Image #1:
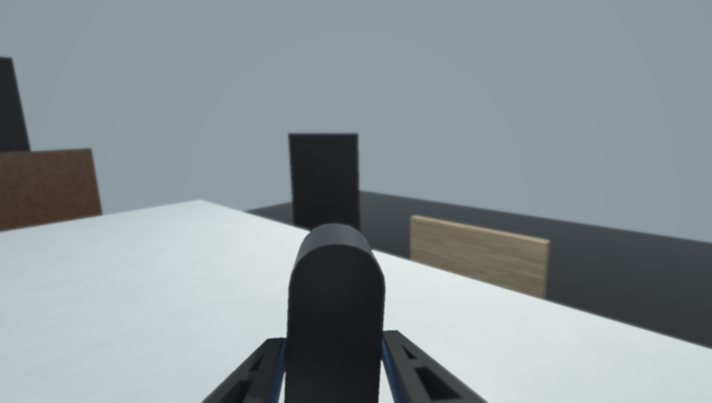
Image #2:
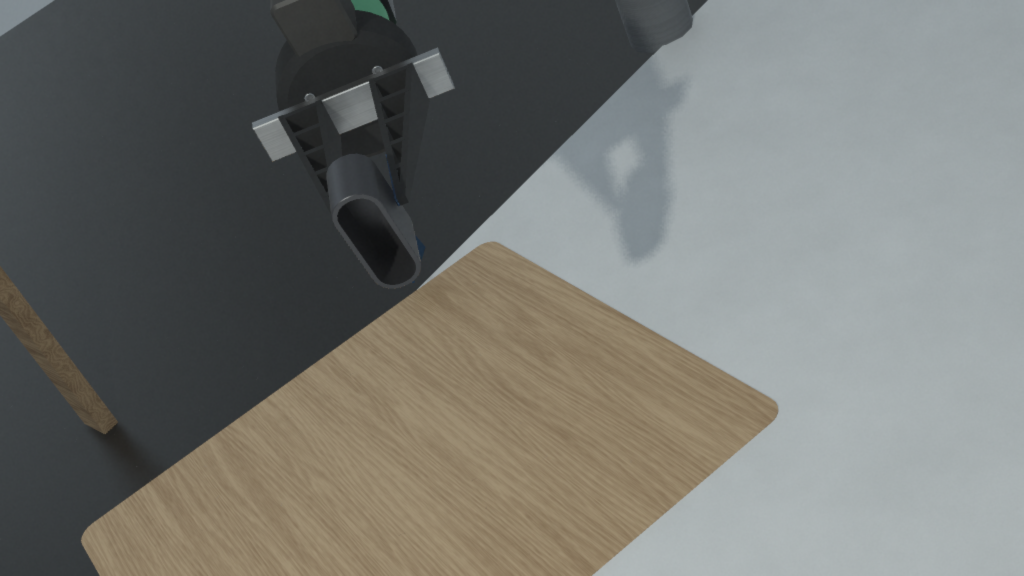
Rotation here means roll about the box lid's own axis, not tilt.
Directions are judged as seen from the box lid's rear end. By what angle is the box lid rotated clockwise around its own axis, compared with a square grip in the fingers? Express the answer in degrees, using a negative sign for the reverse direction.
5

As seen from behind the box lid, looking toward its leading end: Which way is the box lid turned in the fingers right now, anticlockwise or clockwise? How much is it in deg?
5° clockwise

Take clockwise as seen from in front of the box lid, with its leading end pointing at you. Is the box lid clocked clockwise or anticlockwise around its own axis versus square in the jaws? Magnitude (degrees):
5° anticlockwise
